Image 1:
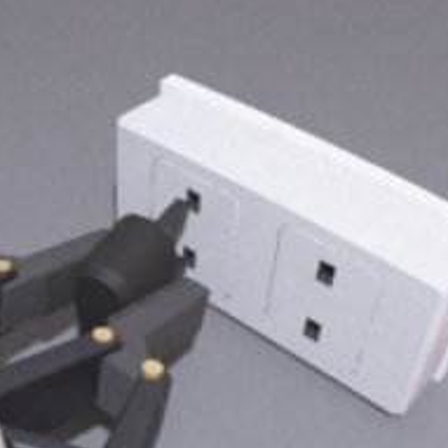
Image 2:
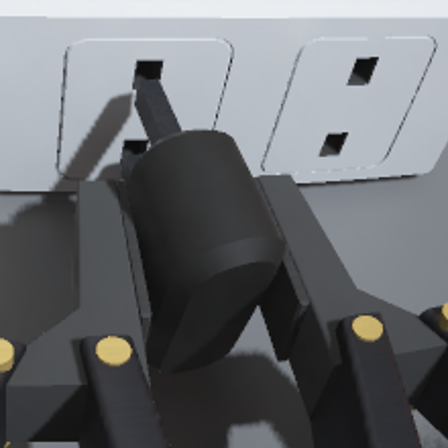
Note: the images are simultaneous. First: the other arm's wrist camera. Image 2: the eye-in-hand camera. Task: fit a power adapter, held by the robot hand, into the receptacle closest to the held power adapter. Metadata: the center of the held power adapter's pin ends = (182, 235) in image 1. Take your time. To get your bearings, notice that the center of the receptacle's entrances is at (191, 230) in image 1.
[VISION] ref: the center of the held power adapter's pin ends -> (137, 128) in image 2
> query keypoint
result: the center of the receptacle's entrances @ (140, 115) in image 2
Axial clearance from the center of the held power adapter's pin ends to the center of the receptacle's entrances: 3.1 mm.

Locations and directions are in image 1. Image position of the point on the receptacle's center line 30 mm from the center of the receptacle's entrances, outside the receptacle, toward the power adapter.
(123, 279)
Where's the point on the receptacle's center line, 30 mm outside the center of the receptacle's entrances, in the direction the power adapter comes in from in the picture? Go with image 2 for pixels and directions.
(160, 236)
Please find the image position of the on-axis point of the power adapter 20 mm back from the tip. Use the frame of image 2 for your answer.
(169, 207)
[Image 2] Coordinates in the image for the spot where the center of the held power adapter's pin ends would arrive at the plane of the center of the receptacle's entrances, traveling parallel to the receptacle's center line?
(136, 117)
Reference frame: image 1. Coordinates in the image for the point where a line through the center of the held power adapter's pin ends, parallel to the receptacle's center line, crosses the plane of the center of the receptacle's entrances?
(188, 230)
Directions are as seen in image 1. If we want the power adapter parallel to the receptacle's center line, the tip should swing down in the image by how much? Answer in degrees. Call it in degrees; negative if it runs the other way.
9.9
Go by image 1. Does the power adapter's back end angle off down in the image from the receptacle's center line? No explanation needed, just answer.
yes
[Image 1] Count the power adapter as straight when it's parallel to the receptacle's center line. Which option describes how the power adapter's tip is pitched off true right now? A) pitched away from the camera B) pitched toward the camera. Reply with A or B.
A
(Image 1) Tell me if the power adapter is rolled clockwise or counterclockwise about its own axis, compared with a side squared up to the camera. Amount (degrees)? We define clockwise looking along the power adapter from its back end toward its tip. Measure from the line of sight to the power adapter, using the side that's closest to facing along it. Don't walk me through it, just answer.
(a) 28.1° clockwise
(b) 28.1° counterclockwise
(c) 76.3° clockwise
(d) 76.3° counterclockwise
b
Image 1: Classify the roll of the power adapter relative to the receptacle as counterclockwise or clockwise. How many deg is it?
0.0°
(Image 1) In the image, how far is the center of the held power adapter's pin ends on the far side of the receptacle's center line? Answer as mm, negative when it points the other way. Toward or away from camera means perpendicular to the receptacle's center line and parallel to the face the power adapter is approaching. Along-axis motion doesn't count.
0.9
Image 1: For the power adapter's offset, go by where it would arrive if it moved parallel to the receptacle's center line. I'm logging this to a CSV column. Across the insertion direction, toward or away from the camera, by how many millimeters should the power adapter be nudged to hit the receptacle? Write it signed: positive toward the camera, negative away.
0.9
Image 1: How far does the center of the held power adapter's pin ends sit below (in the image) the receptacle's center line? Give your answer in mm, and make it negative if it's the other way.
-0.4
